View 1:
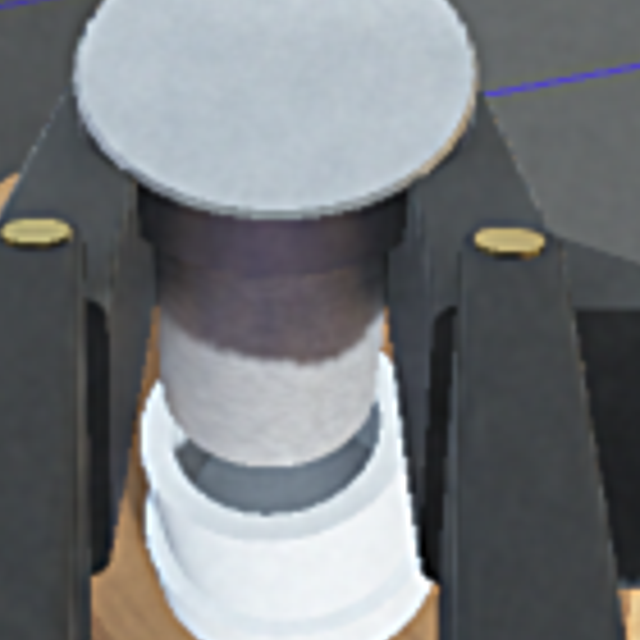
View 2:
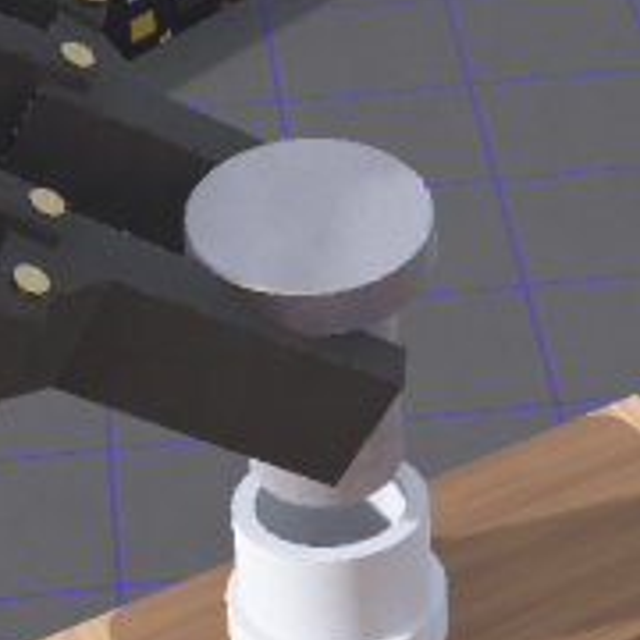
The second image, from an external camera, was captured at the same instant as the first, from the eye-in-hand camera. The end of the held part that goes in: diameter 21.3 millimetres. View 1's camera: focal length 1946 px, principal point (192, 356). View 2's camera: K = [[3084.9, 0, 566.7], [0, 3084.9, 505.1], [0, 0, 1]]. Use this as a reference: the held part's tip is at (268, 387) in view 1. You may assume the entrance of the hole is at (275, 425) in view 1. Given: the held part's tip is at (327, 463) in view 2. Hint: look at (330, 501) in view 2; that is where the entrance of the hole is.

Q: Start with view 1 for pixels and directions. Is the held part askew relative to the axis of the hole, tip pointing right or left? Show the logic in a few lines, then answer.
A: Tip at (268, 387)
30 mm back along its center line: (272, 184)
If it were straight, that would be at (230, 188)
The difference has a component of 42.0 px right
At about 11.5 px/mm, that's 42.0 / 11.5 = 3.7 mm
Its tail end leans asin(3.7 / 30) = 7° that way, so its tip points left
=> Left
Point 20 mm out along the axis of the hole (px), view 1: (252, 305)
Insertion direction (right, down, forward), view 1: [0.14, 0.59, 0.79]
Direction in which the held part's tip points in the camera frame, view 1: [0.02, 0.60, 0.80]
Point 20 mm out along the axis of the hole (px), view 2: (321, 384)
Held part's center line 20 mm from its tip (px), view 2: (319, 355)
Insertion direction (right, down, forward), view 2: [0.01, 0.80, 0.60]
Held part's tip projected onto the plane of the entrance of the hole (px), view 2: (330, 501)
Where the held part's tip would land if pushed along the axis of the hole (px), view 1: (275, 425)
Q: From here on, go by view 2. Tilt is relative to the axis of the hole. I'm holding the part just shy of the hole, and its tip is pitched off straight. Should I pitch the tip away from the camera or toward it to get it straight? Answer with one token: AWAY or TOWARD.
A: TOWARD
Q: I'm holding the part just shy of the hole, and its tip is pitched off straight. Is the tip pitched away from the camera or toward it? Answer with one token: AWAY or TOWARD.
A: AWAY
